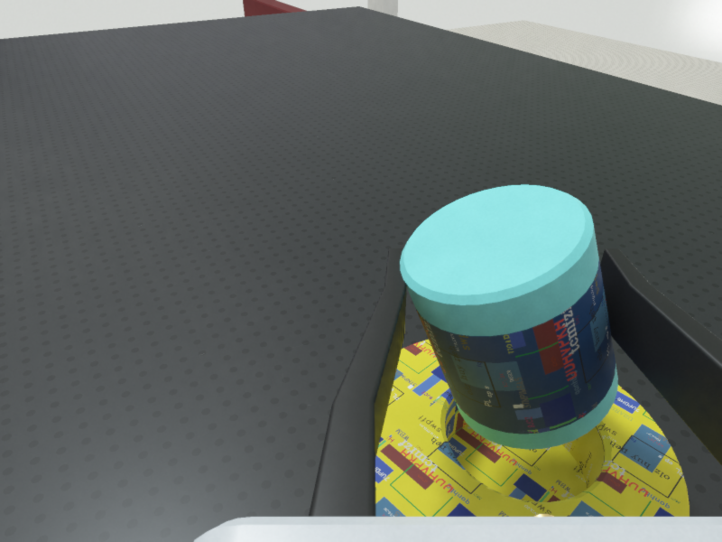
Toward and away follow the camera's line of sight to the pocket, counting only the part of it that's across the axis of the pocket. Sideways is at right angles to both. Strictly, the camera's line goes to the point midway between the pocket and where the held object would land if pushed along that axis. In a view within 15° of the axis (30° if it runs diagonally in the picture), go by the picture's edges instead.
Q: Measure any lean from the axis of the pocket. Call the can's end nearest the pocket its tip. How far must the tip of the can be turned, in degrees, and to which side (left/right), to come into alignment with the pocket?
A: 19 degrees, left
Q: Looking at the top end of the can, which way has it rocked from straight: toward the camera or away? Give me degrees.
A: Toward the camera, 10°
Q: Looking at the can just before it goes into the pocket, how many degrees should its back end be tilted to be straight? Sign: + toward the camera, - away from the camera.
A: -10°
